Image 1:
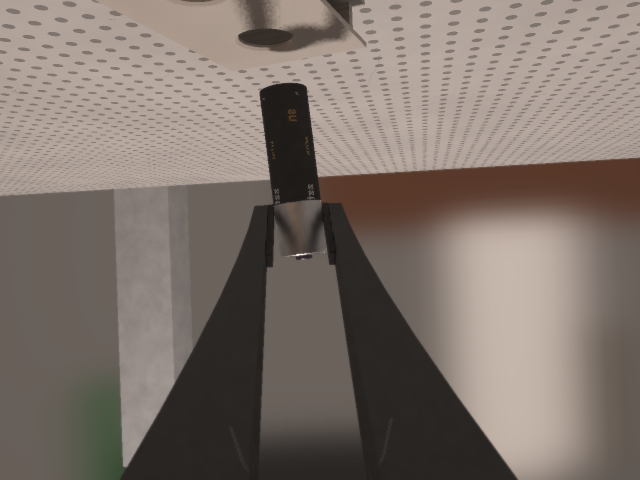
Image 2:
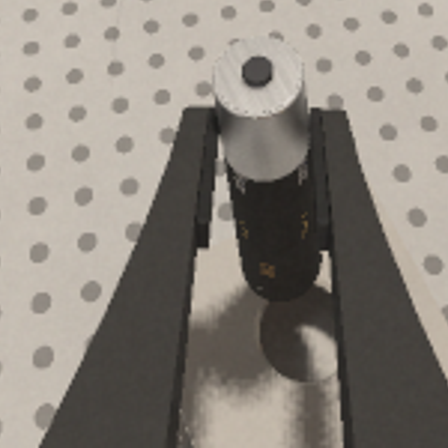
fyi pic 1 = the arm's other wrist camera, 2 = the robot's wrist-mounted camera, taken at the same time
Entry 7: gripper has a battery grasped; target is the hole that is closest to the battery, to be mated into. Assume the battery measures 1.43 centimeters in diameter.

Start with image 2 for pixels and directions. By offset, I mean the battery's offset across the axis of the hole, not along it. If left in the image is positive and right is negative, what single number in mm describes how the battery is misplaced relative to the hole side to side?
+4.6 mm
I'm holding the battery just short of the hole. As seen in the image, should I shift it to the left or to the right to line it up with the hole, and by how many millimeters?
To the right, 4.6 mm
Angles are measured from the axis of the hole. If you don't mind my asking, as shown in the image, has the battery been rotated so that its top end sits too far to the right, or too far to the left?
Its top end sits 5.1° too far to the left.
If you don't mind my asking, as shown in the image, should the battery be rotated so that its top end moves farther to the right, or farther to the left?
Its top end should move 5.1° farther to the right.
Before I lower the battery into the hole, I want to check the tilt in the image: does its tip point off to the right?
Yes
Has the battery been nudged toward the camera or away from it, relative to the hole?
Away from it
